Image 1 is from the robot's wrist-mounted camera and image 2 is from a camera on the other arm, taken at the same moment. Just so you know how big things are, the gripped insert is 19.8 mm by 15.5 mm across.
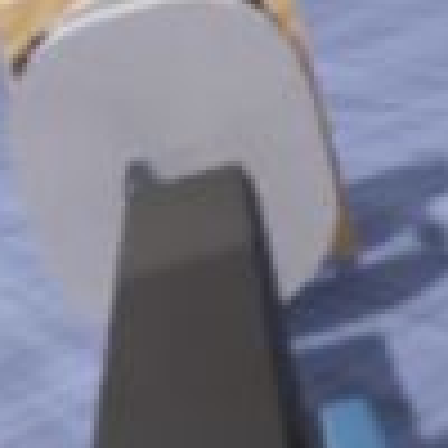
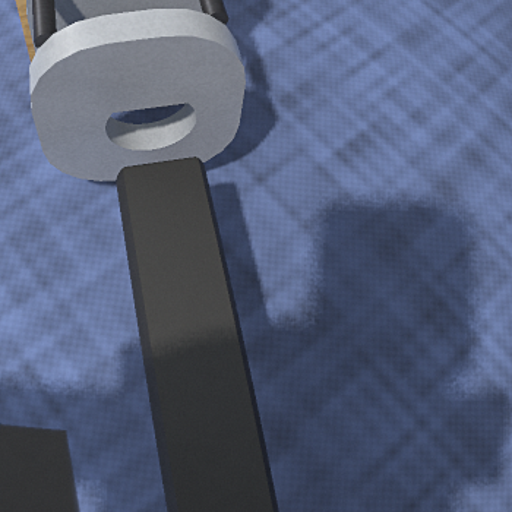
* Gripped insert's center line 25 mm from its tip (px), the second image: (179, 277)
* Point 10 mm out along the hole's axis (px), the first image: (193, 205)

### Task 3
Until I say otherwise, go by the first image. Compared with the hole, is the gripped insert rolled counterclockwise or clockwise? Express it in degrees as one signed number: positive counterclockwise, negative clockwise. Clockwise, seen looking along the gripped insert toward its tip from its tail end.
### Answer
0.0
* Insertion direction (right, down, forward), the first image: [0.04, -0.23, 0.97]
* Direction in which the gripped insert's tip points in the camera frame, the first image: [0.03, -0.22, 0.97]

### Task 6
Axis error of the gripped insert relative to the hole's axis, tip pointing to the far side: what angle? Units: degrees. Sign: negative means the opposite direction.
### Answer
0.3
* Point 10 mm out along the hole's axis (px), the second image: (157, 160)
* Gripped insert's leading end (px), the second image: (160, 173)
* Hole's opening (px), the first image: (192, 187)
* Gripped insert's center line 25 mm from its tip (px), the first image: (195, 265)
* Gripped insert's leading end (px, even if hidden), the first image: (193, 211)
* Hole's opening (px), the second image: (151, 124)

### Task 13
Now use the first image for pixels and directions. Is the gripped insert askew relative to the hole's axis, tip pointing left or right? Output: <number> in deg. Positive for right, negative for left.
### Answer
-0.2

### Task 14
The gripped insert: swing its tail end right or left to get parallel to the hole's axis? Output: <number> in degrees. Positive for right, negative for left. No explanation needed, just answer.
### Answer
-0.2
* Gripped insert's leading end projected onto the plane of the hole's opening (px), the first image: (192, 186)
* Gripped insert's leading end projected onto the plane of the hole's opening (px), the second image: (151, 124)
